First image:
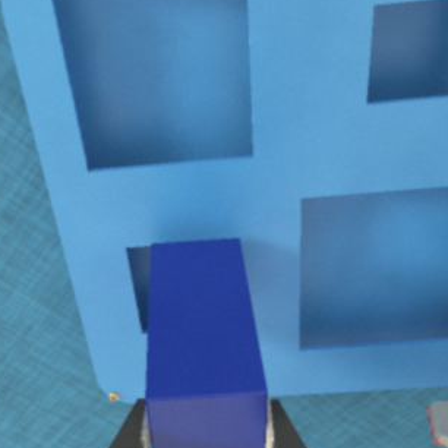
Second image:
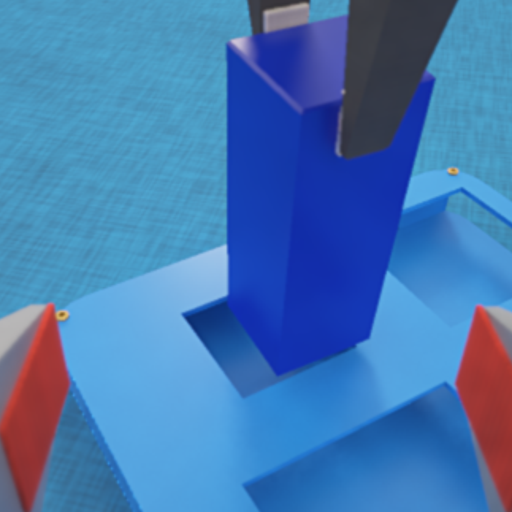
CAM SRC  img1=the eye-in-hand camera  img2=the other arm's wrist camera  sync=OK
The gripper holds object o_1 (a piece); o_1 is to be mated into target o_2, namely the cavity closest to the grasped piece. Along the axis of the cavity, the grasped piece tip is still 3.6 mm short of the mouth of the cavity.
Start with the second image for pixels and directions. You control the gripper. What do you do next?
Swing the piece's tail end 3 deg away from the camera, pivoting on its tip. Twist it 2 deg counterclockwise, as seen from its tail end. Shift the piece 8.6 mm left. Then push it straight in.

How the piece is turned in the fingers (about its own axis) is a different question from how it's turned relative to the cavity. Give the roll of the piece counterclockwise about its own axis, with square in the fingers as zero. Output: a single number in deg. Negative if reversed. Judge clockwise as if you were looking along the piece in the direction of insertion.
2
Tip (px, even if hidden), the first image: (197, 277)
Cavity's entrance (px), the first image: (185, 289)
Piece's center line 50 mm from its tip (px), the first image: (204, 370)
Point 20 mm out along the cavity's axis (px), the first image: (183, 322)
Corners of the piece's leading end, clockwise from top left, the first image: (152, 244), (237, 238), (238, 308), (160, 313)
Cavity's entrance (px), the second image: (266, 329)
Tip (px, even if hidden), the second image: (296, 322)
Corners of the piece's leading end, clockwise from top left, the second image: (230, 306), (313, 276), (366, 339), (277, 375)
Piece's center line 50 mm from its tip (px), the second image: (314, 174)
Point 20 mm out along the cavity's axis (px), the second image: (268, 277)
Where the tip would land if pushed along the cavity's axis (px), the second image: (296, 331)
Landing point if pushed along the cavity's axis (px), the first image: (197, 271)
